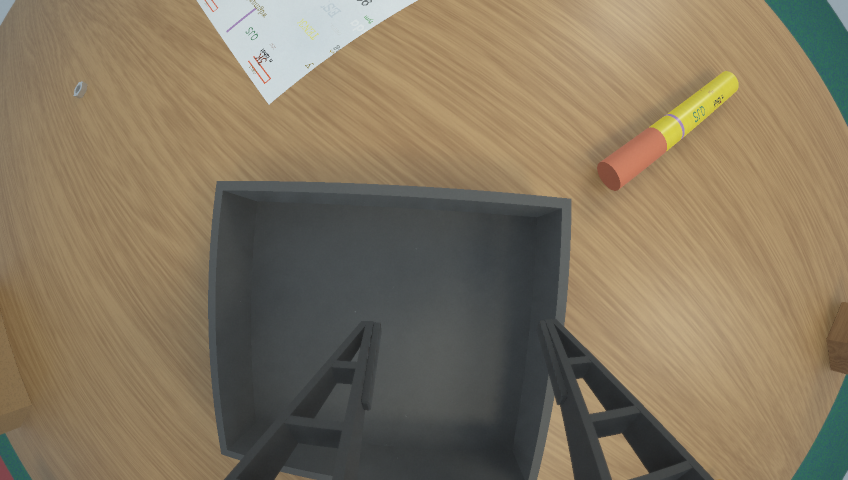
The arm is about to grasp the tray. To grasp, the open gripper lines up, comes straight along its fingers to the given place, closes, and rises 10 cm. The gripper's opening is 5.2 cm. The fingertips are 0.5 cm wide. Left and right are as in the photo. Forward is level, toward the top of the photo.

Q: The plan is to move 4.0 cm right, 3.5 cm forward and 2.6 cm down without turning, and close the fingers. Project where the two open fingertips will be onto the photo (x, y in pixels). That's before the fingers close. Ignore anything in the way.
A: [490, 227] and [605, 228]

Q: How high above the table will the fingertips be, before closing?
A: 2.0 cm

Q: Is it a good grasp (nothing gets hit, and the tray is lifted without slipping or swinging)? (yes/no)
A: yes

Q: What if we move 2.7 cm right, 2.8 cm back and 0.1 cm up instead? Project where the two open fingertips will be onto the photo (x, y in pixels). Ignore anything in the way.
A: [461, 406] and [600, 393]
